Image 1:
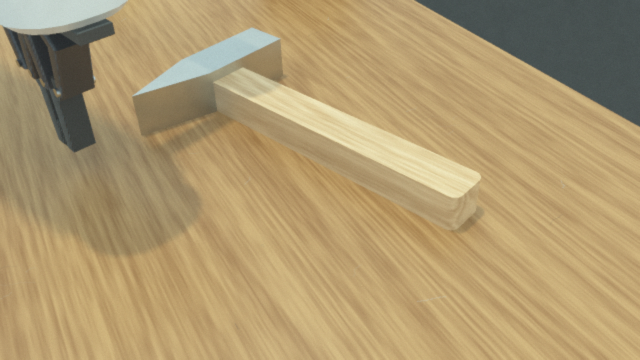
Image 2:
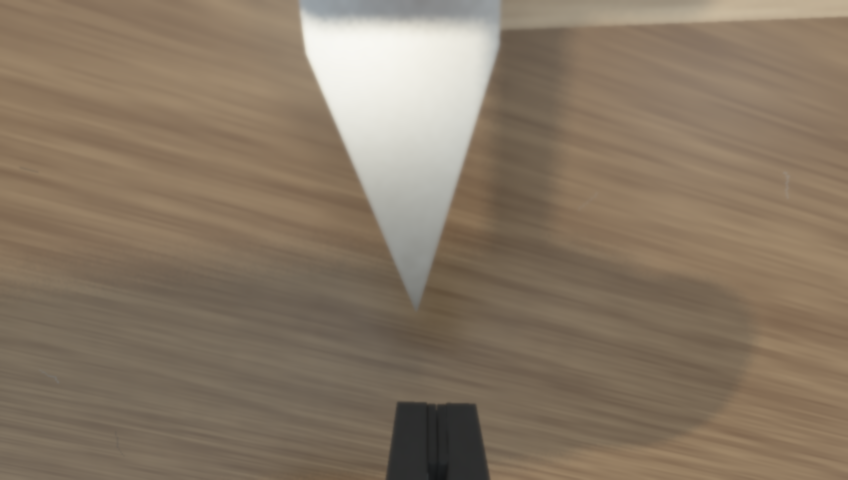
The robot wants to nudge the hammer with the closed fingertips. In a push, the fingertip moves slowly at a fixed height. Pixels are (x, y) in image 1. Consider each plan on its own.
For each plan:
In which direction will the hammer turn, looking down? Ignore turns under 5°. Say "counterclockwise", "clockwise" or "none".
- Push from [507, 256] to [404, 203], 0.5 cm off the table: none
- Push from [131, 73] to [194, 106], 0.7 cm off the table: counterclockwise
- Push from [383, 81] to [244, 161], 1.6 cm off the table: clockwise
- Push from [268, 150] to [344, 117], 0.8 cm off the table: counterclockwise
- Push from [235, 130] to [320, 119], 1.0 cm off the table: counterclockwise
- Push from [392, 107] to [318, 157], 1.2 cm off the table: clockwise
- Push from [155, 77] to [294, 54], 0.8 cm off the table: clockwise
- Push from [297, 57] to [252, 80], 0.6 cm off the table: none
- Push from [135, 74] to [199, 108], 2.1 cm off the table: counterclockwise
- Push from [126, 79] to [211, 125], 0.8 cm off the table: counterclockwise
